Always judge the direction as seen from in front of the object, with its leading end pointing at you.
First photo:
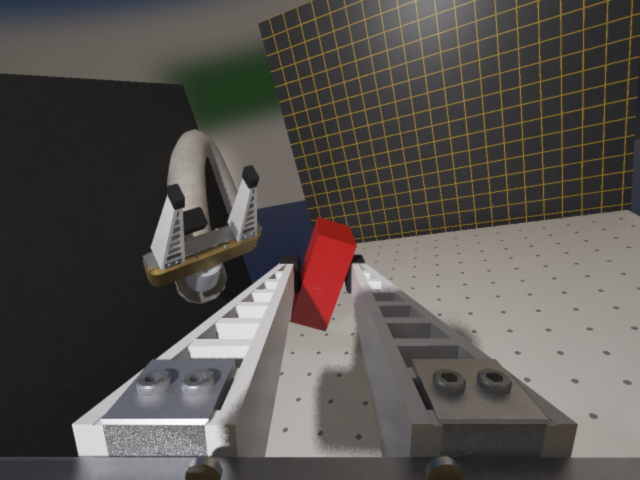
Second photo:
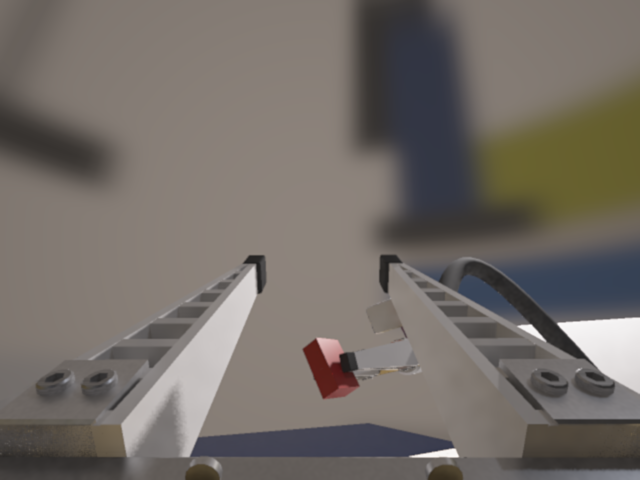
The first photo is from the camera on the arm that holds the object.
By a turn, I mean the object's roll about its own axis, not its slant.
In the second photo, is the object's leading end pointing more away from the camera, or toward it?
Toward
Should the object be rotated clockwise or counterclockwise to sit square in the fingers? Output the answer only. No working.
Clockwise
